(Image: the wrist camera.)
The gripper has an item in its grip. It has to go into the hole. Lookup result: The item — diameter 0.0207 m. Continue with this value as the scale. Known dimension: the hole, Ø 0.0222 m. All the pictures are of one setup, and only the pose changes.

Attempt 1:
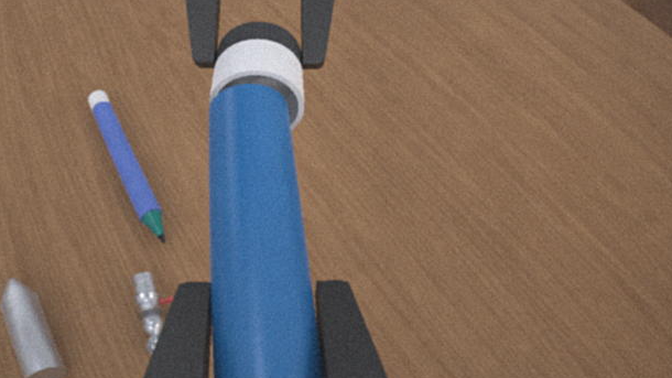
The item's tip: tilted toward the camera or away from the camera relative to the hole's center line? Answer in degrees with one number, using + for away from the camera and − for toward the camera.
-5
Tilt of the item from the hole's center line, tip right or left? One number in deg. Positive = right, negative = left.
-6
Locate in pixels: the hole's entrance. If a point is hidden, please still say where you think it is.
(256,107)
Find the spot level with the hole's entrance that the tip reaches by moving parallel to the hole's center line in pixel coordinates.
(248,107)

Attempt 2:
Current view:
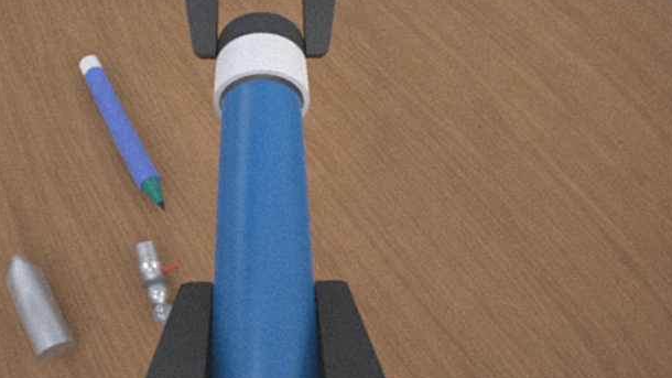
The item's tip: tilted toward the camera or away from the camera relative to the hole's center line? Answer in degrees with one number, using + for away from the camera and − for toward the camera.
0
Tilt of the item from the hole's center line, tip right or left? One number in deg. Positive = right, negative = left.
0
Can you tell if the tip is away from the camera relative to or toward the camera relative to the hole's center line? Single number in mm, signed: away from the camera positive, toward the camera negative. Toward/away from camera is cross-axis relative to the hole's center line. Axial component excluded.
0.0
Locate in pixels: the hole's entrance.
(261,103)
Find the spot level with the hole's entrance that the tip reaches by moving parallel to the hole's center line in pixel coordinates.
(261,103)

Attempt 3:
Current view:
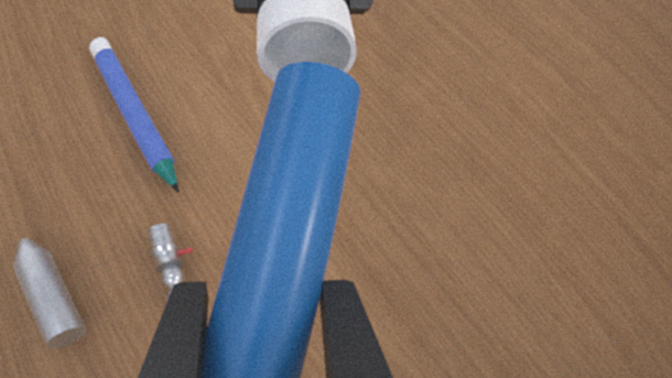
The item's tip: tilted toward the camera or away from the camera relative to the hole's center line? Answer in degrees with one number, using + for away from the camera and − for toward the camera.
-11
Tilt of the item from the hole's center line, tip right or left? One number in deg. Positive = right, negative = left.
16
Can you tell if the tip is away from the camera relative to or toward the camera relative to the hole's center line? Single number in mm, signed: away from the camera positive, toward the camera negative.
1.3
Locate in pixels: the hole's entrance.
(307,55)
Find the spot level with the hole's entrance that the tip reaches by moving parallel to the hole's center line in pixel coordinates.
(314,58)

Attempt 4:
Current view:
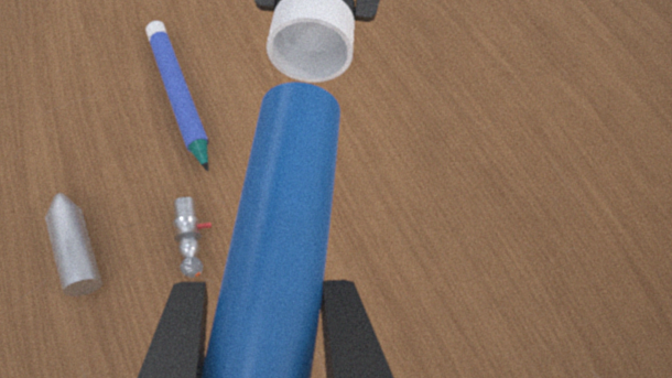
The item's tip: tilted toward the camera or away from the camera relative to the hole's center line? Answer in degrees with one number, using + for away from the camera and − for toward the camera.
0
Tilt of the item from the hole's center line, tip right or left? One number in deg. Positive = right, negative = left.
0
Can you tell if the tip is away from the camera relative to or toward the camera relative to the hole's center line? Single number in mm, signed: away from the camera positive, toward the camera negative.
0.2
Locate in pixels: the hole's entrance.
(309,51)
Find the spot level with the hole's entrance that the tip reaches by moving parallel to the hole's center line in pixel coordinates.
(309,52)

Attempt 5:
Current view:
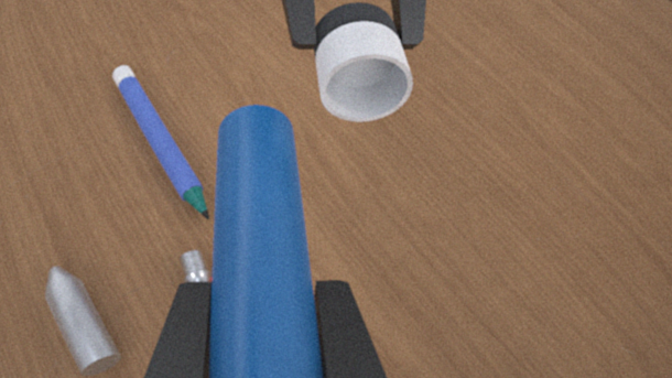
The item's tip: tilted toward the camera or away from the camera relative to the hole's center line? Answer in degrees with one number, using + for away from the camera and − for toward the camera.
9
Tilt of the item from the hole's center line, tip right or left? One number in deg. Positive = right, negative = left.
-2
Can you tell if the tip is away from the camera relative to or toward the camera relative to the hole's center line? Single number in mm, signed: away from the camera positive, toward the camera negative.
8.3
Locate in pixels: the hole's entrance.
(367,90)
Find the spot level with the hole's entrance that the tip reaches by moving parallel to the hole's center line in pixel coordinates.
(255,123)

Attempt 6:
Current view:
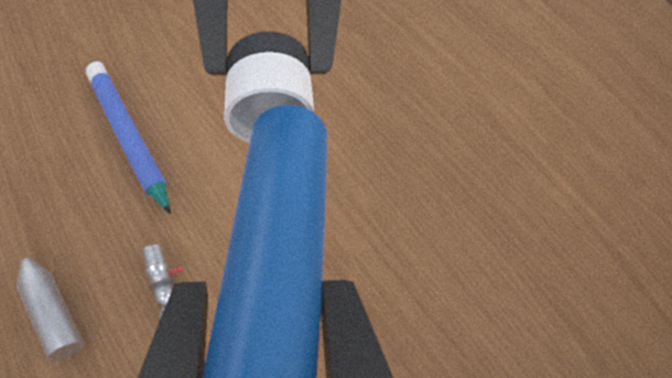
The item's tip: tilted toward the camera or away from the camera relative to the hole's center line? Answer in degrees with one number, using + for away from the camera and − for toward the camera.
12
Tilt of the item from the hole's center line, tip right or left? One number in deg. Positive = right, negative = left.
7
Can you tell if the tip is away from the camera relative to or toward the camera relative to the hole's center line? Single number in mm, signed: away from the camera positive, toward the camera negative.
1.3
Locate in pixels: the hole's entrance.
(269,118)
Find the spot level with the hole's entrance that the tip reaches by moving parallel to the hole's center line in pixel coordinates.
(288,120)

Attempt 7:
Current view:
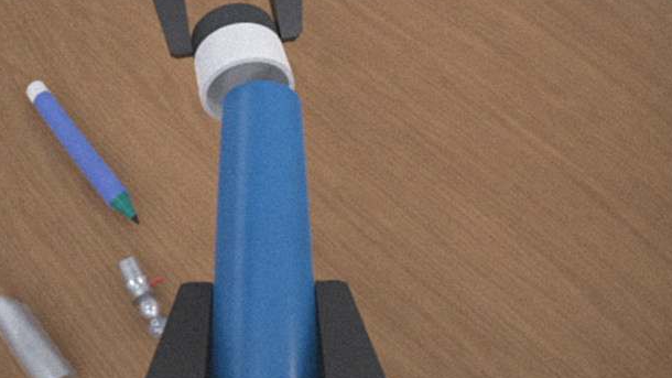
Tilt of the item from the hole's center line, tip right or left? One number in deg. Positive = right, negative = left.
11
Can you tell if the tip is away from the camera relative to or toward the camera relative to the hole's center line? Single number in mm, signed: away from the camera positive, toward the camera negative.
2.0
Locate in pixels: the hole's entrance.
(248,92)
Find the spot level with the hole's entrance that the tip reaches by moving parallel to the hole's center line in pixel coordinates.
(258,95)

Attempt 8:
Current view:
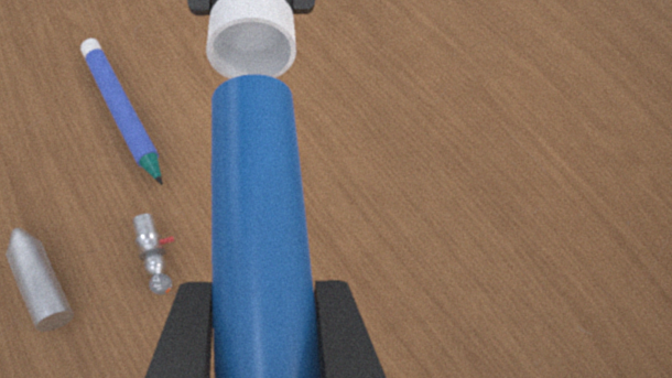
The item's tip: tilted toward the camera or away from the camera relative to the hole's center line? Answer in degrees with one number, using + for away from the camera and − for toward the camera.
-3
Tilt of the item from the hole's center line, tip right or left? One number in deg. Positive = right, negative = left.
-3
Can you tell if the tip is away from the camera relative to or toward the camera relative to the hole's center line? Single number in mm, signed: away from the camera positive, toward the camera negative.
-0.1
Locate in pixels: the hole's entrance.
(251,52)
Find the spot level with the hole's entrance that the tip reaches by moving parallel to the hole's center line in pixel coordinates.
(252,51)
